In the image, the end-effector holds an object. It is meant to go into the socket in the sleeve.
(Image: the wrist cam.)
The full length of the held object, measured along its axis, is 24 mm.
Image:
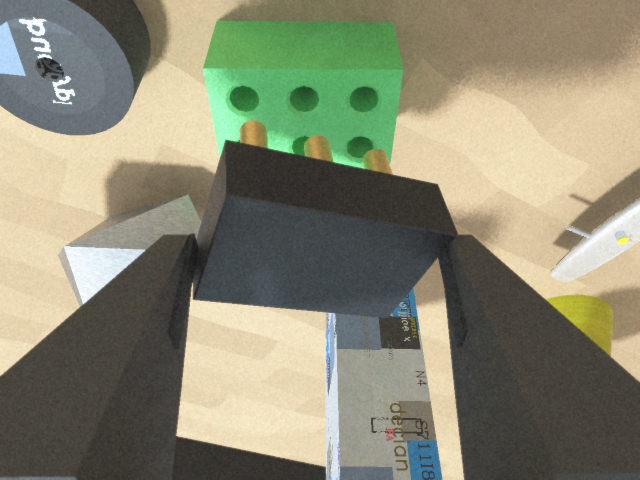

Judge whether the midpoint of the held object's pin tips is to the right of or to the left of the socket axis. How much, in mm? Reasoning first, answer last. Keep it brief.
Leading end at [305, 169], socket at [304, 126]
Gap along the axis ≈ 13.5 mm
Pushed straight in, it lands at [306, 127]
Its miss has a component of 2.2 px to the right
Scale that way ≈ 4.78 px/mm
Offset = 2.2 / 4.78 = 0.5 mm
Answer: Right, 0.5 mm
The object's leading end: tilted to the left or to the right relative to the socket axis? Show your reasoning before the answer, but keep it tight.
Leading end at [305, 169]
20 mm back along its center line: [319, 249]
If it were straight, that would be at [303, 248]
The difference has a component of 15.4 px to the right
At about 6.0 px/mm, that's 15.4 / 6.0 = 2.6 mm
Its rear end leans asin(2.6 / 20) = 7° that way, so its leading end points to the left
Answer: Left
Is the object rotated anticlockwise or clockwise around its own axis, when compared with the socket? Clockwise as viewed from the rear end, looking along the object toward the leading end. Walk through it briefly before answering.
Across its leading end, its midline runs from [235, 155] to [369, 182]
Matched to the socket, that would run from [234, 175] to [375, 163]
So it's rolled about 21° clockwise
Answer: Clockwise
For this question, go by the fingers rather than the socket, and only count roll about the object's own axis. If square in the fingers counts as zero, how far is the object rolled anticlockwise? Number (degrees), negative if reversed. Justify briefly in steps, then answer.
Across its leading end, its midline runs from [235, 155] to [369, 182]
Square in the fingers, that would run from [234, 175] to [375, 163]
So it's rolled about 21° clockwise
Answer: -21
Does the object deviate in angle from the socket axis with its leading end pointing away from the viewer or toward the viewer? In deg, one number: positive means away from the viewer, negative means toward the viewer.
-1
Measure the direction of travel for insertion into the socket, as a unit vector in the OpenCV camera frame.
[-0.01, -0.75, 0.66]
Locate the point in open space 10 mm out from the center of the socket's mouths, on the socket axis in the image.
[303, 156]
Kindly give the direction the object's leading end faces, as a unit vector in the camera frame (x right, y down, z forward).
[-0.14, -0.76, 0.63]
